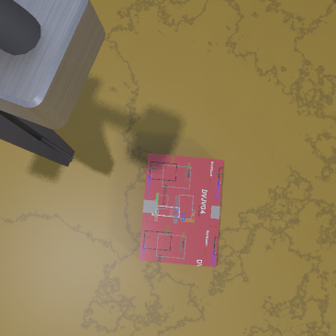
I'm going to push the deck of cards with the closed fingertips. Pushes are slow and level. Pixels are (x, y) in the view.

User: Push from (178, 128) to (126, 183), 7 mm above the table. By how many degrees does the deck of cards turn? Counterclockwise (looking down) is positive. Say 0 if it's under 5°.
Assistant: 31
